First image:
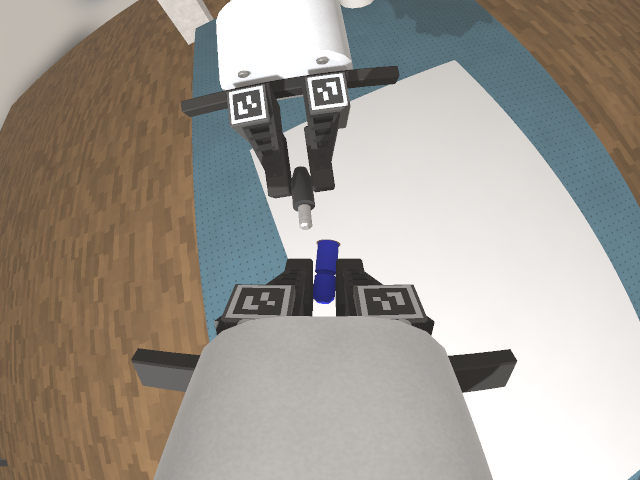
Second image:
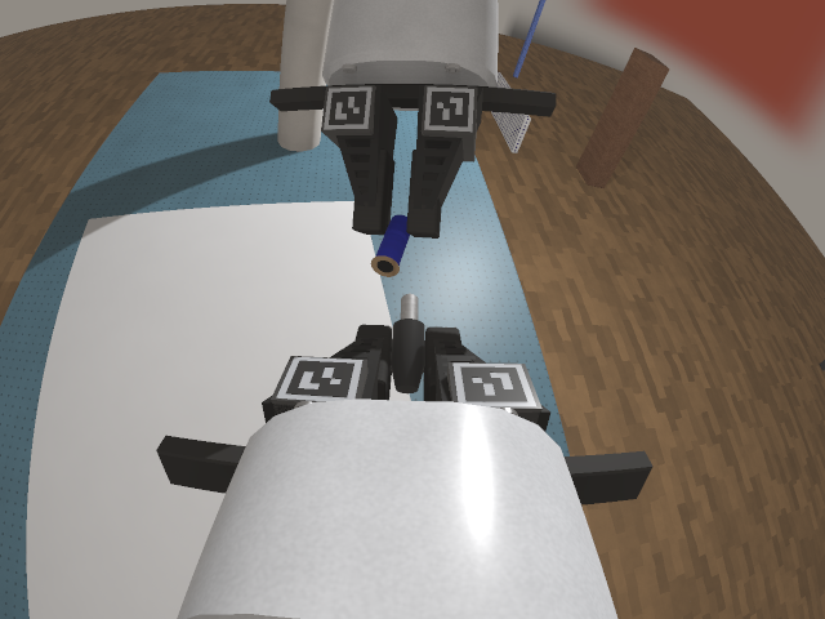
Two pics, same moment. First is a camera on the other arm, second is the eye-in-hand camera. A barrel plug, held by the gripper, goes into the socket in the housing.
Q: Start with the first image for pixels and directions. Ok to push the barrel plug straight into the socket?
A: No. Swing the barrel plug's tail end 11° right and 7° to the near side, pivoting on its leading end. Move the barrel plug 9.8 mm right and 4.6 mm to the near side. Then guide it straight in.
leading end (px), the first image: (306, 227)
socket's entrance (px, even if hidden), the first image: (328, 243)
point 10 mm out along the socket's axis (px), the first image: (330, 221)
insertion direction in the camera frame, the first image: [-0.09, 0.93, -0.36]
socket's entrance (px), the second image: (385, 266)
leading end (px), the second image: (409, 297)
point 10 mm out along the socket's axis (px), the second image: (376, 288)
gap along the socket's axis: 7.9 mm
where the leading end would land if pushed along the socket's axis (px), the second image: (415, 279)
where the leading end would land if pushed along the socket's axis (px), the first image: (304, 245)
